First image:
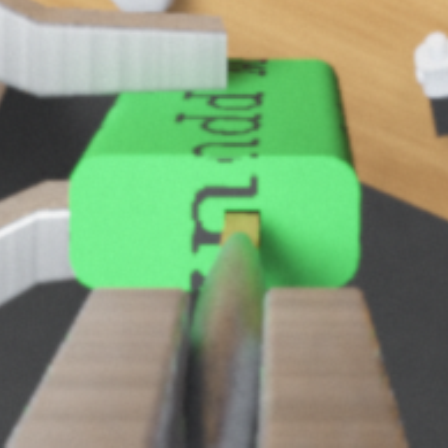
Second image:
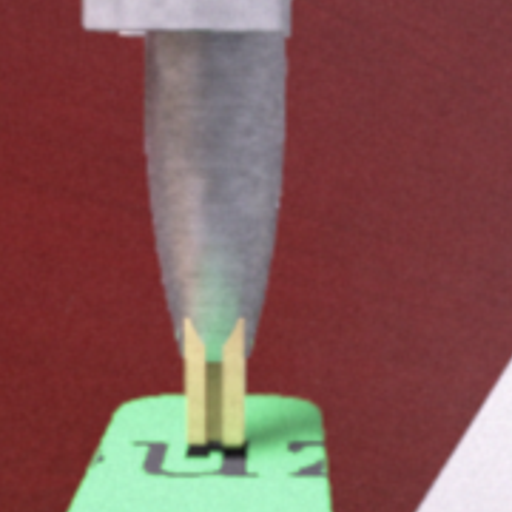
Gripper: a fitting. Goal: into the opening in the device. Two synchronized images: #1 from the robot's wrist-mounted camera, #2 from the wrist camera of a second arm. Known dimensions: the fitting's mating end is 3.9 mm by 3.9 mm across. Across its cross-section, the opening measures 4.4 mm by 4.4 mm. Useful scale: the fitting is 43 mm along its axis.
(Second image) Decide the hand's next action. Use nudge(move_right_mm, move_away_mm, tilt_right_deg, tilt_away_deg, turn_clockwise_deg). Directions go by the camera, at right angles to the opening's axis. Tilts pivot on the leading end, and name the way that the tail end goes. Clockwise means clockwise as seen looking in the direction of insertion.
nudge(0.1, 0.0, 0, 0, 0)
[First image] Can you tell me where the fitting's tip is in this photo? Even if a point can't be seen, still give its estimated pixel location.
x=242, y=230
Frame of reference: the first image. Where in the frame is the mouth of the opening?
x=242, y=227
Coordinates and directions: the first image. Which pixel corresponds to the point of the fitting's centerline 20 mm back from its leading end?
x=232, y=317
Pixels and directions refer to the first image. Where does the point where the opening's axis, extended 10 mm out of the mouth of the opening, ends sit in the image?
x=238, y=265
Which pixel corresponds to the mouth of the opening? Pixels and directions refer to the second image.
x=216, y=449
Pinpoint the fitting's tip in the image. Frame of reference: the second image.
x=215, y=436
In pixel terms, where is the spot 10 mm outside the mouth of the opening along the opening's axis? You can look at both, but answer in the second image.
x=215, y=312
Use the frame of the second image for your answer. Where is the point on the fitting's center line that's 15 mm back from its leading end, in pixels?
x=215, y=228
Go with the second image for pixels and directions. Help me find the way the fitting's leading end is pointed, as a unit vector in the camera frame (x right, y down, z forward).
[0.00, 0.99, 0.14]
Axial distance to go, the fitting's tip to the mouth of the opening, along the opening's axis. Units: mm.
0.9 mm
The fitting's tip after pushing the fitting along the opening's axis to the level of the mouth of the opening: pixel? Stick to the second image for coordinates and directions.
x=215, y=449
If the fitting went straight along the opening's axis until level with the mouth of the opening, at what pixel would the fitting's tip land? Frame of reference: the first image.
x=242, y=226
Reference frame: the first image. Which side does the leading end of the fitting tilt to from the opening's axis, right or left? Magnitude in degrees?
0 degrees
